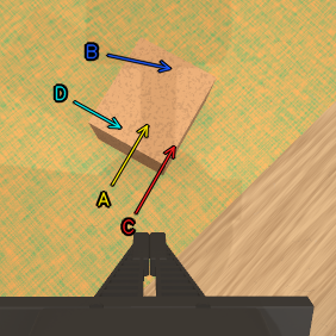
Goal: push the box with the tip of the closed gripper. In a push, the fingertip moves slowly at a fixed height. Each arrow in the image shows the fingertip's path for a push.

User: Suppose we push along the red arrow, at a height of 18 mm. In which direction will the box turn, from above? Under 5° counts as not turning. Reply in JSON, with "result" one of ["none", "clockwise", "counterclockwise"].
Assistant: {"result": "counterclockwise"}
